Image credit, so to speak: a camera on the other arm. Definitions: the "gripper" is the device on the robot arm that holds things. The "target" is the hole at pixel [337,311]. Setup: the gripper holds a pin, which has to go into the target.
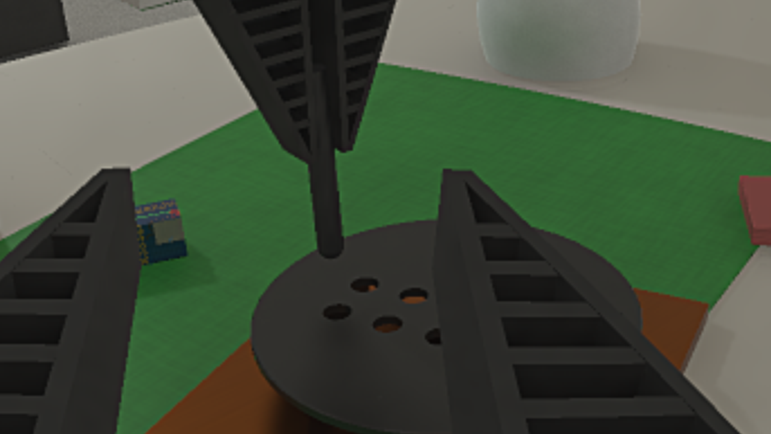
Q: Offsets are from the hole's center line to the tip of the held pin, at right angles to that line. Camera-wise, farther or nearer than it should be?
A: Farther

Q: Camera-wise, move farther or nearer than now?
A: Nearer
